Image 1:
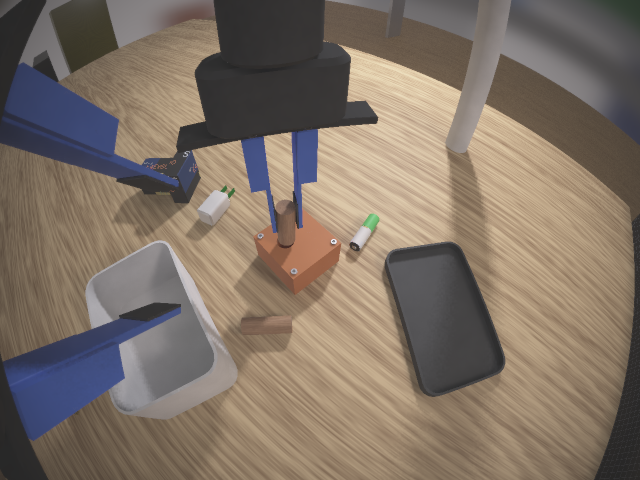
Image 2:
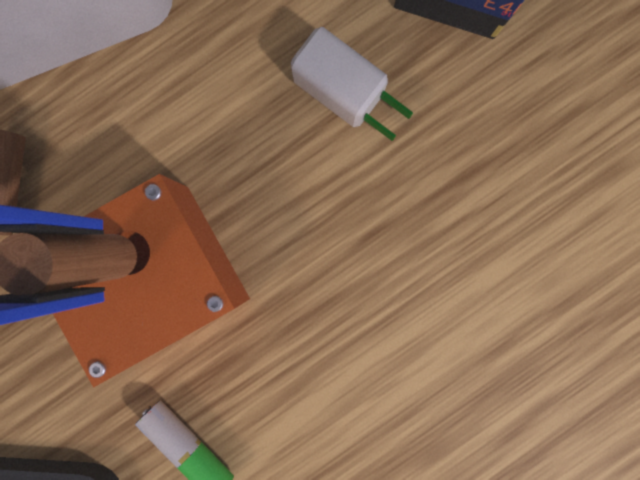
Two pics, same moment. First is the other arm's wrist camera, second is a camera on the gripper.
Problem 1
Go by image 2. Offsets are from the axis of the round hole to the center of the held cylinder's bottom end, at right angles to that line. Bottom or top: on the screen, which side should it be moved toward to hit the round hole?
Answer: top
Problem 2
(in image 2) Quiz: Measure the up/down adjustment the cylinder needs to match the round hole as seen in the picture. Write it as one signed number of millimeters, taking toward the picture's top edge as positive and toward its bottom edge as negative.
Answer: +1.4 mm
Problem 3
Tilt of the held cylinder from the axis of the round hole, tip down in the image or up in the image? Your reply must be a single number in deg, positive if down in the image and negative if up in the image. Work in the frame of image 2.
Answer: -2
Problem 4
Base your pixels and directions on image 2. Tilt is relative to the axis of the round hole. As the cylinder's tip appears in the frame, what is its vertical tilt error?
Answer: Tip tilted up
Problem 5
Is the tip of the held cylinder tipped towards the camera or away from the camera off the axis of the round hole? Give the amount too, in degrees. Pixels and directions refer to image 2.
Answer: Towards, 2 degrees
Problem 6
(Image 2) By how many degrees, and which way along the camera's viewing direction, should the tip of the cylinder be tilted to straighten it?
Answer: 2° away from the camera
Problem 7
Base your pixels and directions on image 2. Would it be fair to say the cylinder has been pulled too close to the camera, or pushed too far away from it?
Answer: pushed
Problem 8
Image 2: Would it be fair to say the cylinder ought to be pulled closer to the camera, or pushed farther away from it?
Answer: pulled
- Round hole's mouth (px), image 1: (285, 240)
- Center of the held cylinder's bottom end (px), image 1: (286, 238)
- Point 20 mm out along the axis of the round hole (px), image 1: (284, 228)
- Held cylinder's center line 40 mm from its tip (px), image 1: (285, 212)
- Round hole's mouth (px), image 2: (128, 252)
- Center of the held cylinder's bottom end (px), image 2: (114, 256)
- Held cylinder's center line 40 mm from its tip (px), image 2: (40, 263)
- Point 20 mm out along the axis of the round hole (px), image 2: (101, 252)
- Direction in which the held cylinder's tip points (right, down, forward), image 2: [0.04, -0.03, 1.00]
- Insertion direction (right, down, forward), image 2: [0.01, 0.01, 1.00]
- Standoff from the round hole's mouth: 6.7 mm
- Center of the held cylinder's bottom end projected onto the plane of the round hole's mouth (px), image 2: (123, 256)
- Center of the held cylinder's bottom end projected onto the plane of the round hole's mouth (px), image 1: (287, 242)
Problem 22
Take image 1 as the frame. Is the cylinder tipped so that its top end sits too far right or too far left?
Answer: right
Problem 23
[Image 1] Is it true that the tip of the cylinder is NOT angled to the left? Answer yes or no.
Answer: no
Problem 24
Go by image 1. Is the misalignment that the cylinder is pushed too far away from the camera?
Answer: No
